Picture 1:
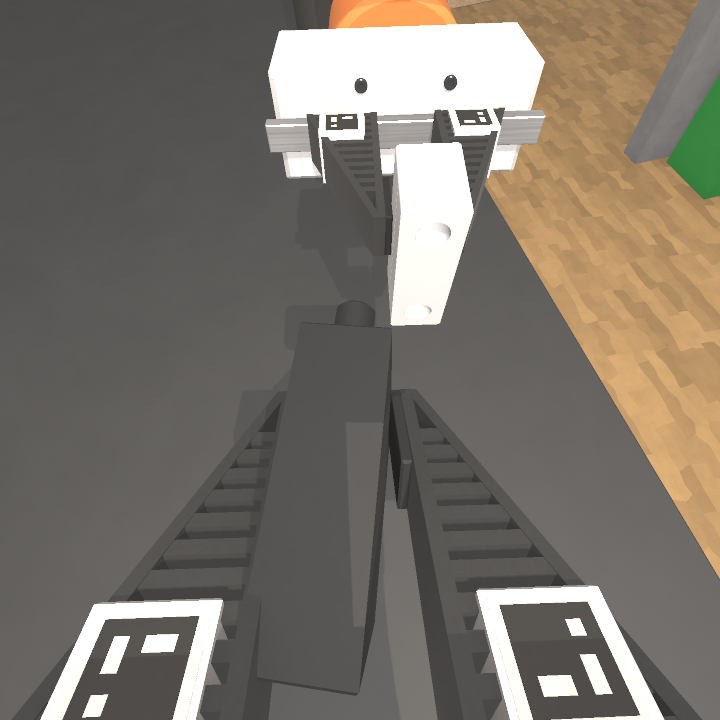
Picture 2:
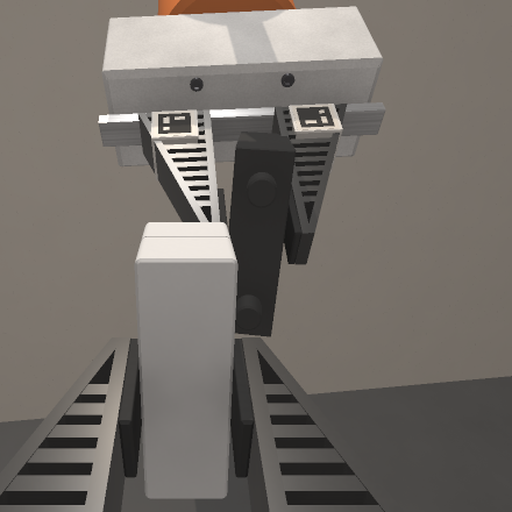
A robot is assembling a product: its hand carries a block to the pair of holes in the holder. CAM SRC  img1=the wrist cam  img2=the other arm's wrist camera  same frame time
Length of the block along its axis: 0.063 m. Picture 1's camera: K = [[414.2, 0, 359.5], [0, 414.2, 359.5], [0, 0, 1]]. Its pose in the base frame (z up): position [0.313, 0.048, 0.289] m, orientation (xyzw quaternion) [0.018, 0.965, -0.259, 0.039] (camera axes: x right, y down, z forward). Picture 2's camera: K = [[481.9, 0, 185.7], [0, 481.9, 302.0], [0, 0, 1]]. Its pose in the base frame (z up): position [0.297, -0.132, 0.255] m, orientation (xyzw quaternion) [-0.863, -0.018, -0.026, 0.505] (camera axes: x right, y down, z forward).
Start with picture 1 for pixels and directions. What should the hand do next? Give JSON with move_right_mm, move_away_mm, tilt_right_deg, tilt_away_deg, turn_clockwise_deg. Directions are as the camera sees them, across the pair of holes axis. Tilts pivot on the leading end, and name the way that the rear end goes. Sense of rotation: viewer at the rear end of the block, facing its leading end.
{"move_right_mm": 18.4, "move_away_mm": 11.2, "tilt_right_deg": 8, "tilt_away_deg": 0, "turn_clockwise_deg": 3}

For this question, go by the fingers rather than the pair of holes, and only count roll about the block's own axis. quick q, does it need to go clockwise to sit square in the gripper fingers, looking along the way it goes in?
yes

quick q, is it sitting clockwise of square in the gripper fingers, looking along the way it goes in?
no

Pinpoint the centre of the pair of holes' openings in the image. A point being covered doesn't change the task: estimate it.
(424, 278)

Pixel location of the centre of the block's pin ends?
(361, 349)

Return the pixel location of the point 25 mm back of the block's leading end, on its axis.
(349, 447)

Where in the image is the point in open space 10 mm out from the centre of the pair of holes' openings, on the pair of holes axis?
(427, 306)

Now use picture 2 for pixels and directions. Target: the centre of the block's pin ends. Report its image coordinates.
(254, 259)

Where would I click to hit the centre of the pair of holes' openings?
(186, 335)

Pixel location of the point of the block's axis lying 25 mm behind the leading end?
(254, 235)

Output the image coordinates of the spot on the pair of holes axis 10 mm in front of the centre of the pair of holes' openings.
(186, 317)

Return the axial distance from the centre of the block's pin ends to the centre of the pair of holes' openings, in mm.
28.0

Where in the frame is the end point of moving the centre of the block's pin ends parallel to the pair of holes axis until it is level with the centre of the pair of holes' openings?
(270, 299)

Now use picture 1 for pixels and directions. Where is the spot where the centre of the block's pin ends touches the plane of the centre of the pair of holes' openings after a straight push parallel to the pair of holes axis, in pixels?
(359, 260)

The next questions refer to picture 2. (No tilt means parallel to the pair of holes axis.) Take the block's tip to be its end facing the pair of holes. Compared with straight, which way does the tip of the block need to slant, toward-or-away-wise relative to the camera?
Away from the camera

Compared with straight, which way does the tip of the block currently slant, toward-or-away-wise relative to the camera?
Toward the camera
